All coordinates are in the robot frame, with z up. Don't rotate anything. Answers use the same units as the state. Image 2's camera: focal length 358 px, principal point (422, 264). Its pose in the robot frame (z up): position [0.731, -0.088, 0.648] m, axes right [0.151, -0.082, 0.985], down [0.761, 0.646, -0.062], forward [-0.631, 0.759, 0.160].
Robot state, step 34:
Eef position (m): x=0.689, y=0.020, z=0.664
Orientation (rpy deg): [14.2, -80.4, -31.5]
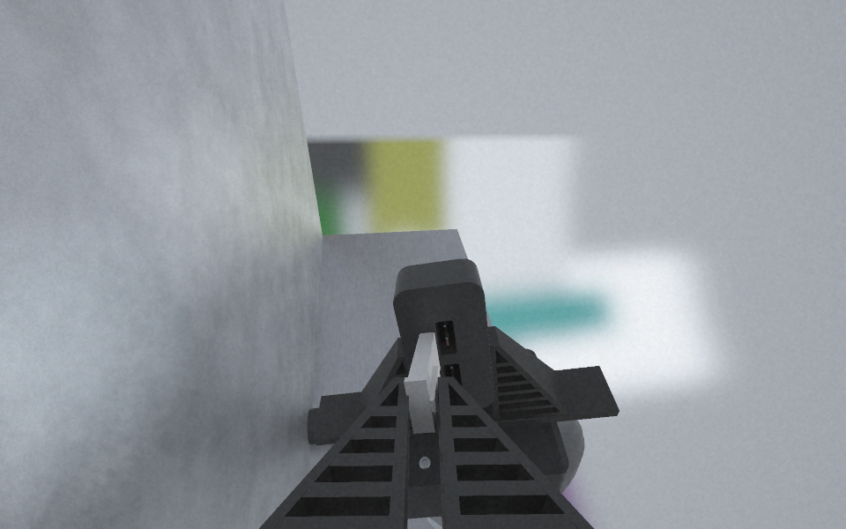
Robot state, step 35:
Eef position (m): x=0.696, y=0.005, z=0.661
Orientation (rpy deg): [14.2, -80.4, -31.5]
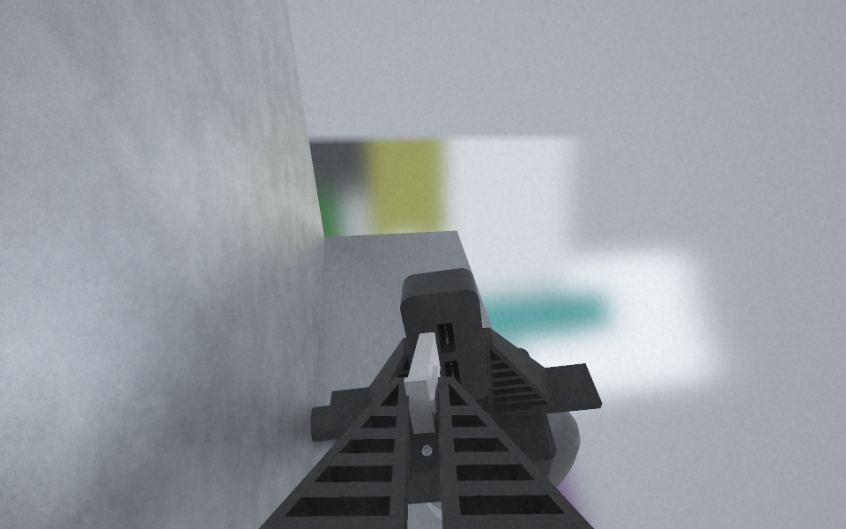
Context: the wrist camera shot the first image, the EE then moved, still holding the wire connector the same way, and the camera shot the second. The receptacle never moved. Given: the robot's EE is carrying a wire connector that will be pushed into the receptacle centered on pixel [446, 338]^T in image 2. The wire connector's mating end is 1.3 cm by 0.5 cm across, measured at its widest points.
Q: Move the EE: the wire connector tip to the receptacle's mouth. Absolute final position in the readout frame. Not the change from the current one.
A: x=0.686, y=0.016, z=0.670

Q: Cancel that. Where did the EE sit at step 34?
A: x=0.689, y=0.020, z=0.664
